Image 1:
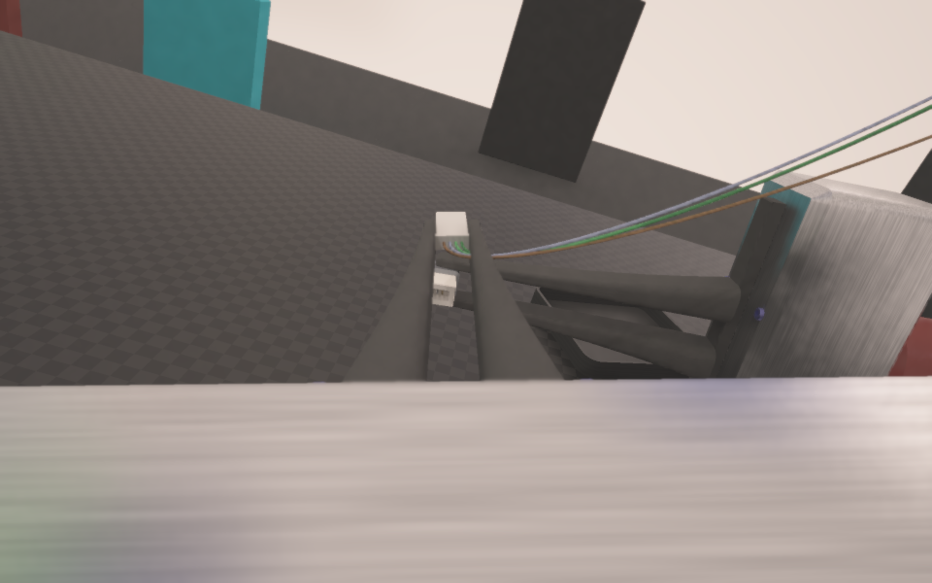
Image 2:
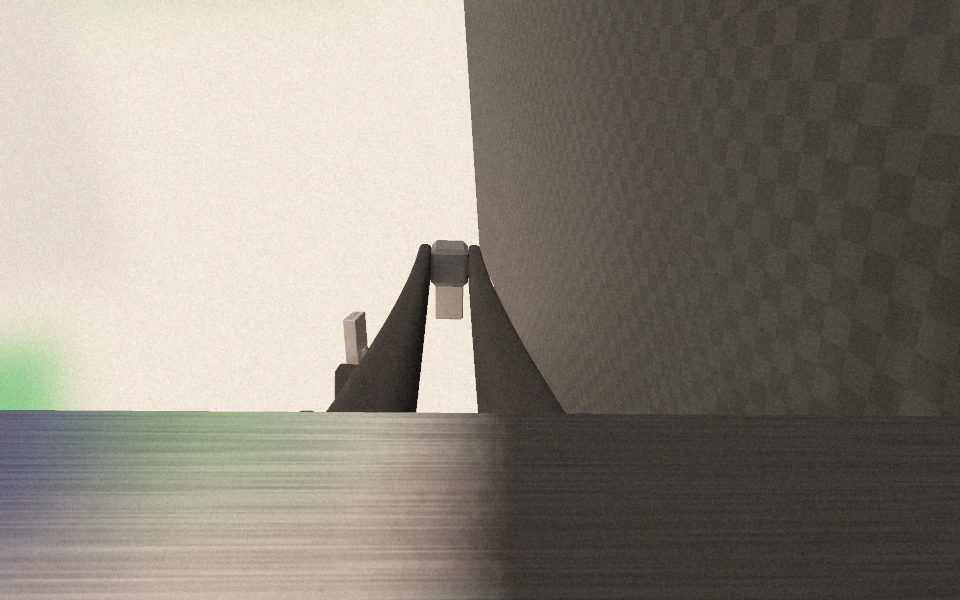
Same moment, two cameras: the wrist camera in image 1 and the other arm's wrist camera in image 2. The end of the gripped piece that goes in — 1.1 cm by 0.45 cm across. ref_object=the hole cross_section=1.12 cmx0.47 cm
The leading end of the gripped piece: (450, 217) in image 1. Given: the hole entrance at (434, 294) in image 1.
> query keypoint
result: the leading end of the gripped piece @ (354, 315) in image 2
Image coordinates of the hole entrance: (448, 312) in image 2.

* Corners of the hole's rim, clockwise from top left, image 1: (421, 286), (449, 291), (447, 301), (420, 297)
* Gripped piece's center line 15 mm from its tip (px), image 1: (451, 231)
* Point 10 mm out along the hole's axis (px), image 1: (434, 304)
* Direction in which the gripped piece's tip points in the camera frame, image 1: [-0.04, -0.44, 0.90]
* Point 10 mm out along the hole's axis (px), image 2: (448, 339)
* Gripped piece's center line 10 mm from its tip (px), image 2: (356, 342)
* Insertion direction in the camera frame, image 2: [0.03, -0.96, -0.28]
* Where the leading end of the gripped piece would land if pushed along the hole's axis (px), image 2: (354, 311)
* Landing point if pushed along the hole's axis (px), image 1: (450, 216)

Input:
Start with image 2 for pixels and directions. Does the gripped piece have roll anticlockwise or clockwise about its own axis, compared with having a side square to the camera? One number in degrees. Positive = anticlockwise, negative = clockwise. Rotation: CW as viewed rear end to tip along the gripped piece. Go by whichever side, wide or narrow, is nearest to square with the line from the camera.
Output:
21

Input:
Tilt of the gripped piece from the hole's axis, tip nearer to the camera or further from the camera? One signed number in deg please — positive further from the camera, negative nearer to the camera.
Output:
2

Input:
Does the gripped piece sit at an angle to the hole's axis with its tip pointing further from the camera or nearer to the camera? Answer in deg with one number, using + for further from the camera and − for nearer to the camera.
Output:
2

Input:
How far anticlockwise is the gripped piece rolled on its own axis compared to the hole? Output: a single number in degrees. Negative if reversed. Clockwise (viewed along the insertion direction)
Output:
10

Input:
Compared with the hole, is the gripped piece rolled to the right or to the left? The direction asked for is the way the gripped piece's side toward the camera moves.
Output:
Left
